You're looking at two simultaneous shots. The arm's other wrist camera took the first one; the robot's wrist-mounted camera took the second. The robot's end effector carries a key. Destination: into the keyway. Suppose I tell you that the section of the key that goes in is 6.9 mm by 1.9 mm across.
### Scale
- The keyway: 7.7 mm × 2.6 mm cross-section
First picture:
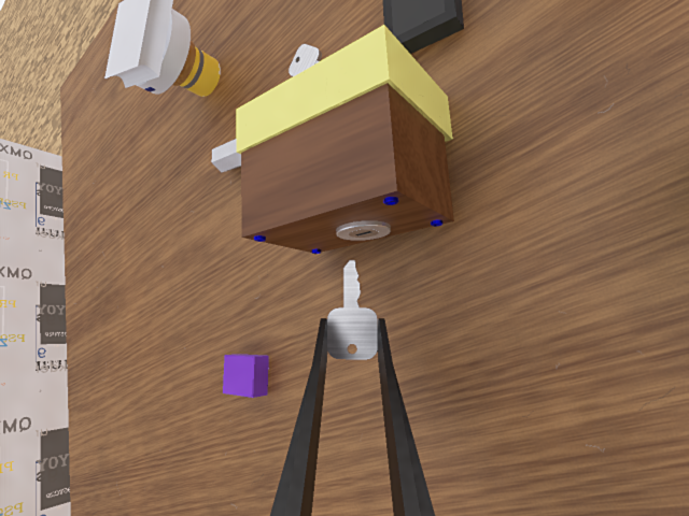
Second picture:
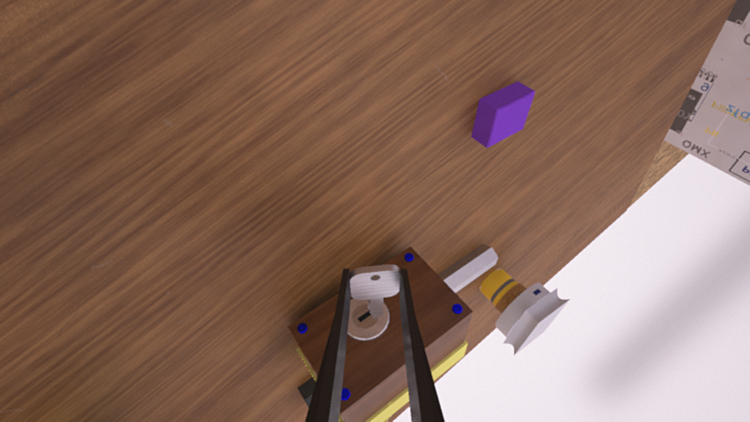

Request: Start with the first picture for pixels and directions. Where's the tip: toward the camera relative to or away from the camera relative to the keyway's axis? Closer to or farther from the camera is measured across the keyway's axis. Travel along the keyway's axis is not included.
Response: Toward
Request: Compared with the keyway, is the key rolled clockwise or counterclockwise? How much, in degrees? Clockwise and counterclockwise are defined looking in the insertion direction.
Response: Clockwise, 28°
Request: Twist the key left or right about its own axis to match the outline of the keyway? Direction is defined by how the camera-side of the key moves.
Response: Left
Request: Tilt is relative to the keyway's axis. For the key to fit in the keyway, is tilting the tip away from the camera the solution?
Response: Yes
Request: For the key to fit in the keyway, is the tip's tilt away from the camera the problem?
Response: No
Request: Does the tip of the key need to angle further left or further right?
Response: Further left
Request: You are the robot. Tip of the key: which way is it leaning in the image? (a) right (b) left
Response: a
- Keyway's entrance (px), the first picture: (363, 233)
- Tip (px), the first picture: (352, 260)
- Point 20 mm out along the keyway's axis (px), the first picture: (366, 279)
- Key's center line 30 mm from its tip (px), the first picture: (352, 335)
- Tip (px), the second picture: (374, 316)
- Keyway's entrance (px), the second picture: (365, 316)
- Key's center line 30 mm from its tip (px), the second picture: (374, 281)
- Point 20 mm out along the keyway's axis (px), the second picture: (361, 297)
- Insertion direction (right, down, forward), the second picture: [0.06, 0.63, 0.77]
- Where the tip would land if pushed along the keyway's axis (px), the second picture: (376, 328)
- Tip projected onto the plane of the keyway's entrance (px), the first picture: (350, 230)
